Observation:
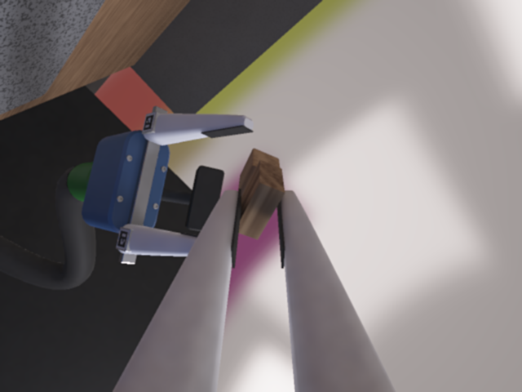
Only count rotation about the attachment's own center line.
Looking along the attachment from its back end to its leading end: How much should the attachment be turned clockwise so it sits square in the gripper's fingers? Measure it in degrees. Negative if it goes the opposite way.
-24.7

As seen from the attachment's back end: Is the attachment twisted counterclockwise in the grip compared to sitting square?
No

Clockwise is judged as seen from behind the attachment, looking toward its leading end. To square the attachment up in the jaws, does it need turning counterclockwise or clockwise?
Counterclockwise
